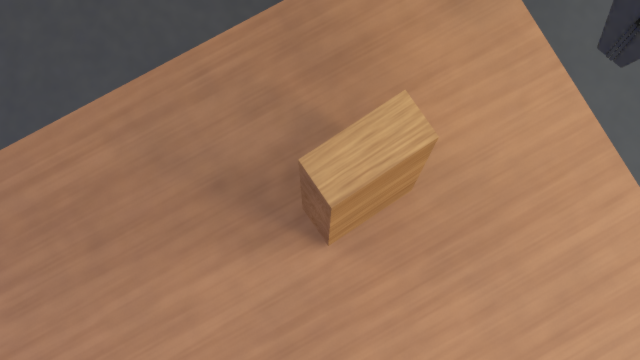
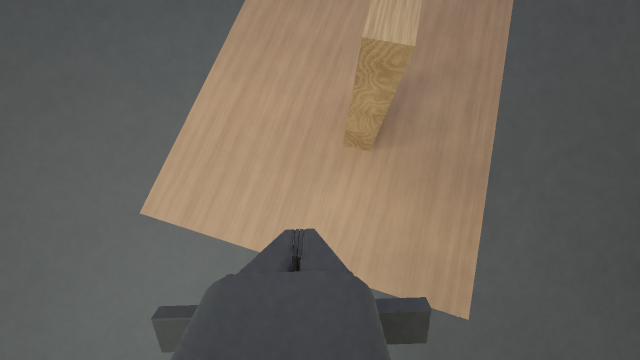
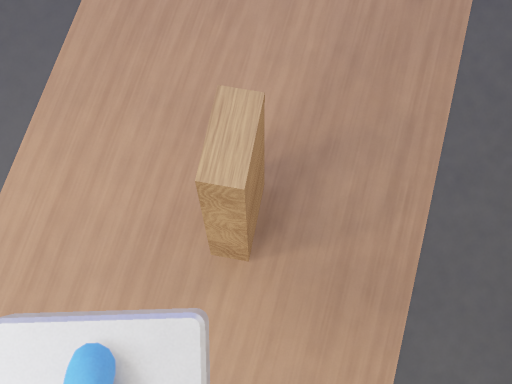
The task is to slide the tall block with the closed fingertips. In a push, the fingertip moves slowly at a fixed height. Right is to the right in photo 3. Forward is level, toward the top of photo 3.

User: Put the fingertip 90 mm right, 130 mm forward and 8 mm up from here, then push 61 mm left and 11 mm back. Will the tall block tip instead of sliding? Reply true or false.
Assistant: true
